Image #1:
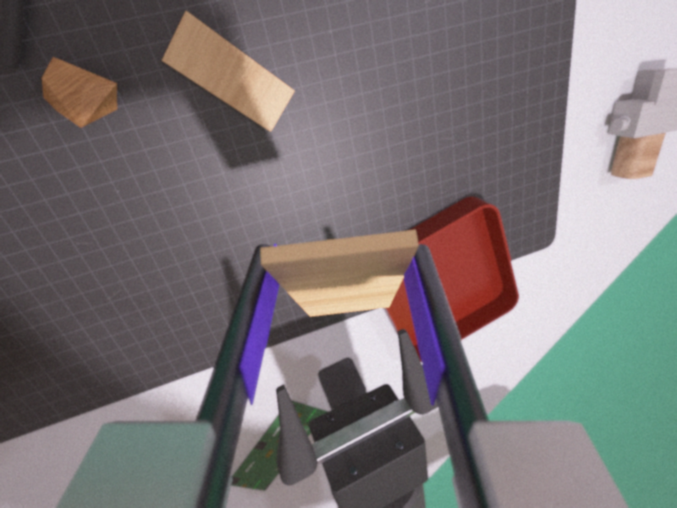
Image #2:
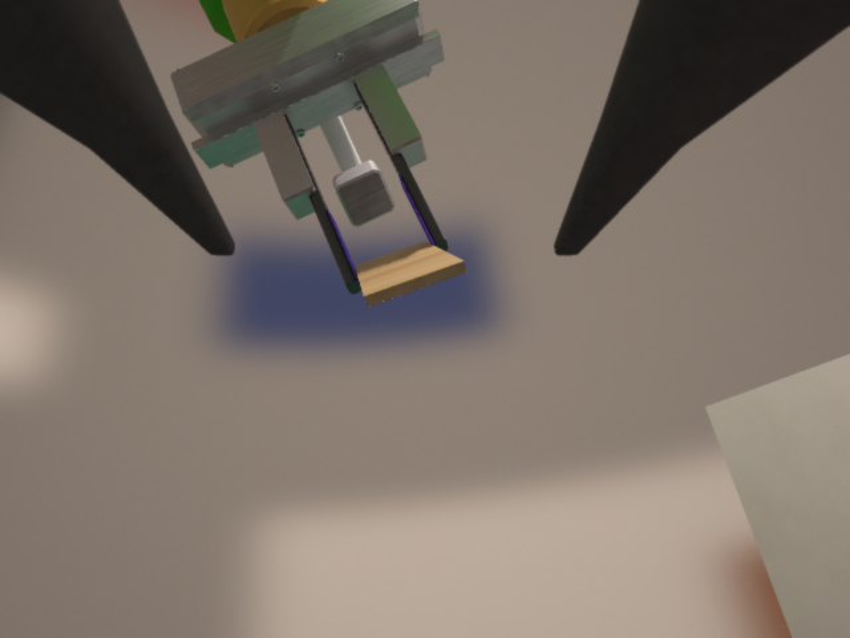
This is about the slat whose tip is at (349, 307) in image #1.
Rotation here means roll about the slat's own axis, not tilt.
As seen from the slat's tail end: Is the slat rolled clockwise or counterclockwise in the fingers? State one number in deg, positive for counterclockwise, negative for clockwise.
6
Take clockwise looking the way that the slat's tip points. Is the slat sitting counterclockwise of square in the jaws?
Yes
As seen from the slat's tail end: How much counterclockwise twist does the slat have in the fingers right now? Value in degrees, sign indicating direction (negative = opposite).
6
